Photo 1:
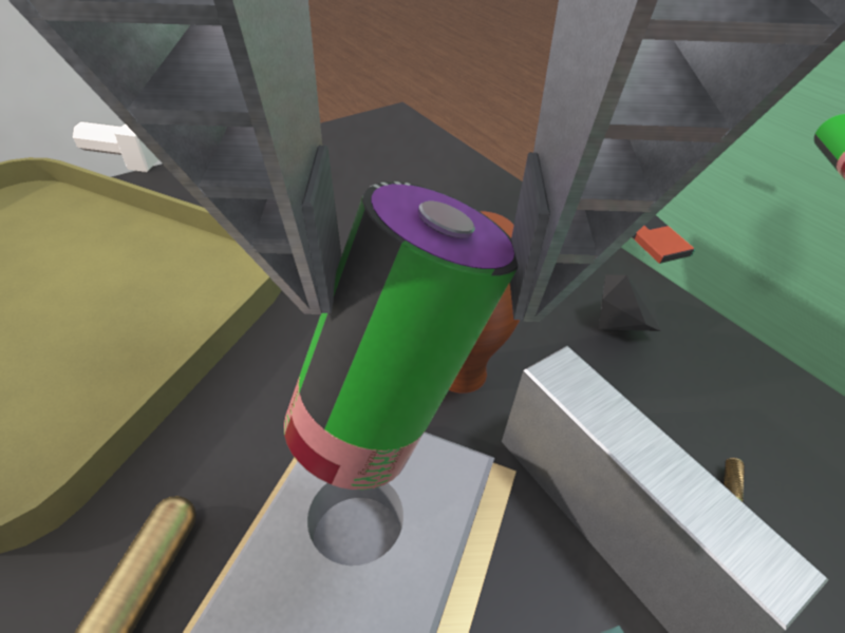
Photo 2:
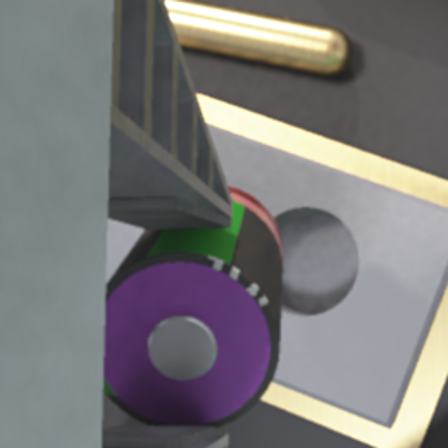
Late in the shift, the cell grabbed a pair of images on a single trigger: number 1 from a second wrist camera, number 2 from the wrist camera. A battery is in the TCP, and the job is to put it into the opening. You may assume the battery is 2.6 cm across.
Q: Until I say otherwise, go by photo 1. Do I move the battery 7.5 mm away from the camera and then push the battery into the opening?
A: No. Swing the battery's rear end 20° left and 8° toward the camera, pivoting on its tip. Then make that move, and slide it straight in.
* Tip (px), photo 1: [348, 435]
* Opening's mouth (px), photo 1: [355, 516]
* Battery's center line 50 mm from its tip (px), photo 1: [444, 223]
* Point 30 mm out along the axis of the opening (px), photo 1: [351, 463]
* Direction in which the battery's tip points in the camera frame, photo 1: [-0.37, 0.76, 0.53]
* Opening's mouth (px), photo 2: [304, 261]
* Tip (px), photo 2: [214, 251]
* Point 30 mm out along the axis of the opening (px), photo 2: [280, 254]
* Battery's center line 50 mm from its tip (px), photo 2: [183, 346]
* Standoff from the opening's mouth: 54.7 mm
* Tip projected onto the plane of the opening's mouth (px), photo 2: [275, 265]
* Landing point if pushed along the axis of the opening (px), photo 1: [356, 542]
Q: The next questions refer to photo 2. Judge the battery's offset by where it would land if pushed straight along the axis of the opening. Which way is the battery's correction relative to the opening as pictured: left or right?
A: Right
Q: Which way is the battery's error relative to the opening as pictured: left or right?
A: Left
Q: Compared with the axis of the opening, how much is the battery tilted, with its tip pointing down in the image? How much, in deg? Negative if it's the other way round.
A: -18
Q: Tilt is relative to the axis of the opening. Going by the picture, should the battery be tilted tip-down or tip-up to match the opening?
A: tip-down
